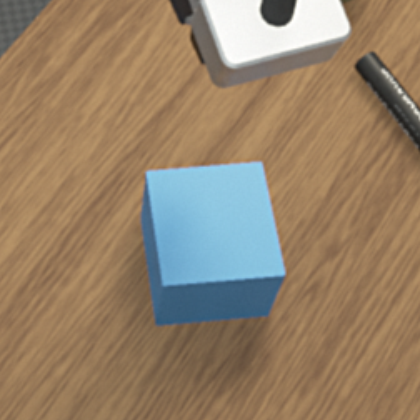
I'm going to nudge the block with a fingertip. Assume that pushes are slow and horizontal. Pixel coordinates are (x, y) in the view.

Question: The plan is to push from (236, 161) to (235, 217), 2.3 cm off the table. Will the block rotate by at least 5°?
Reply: Yes
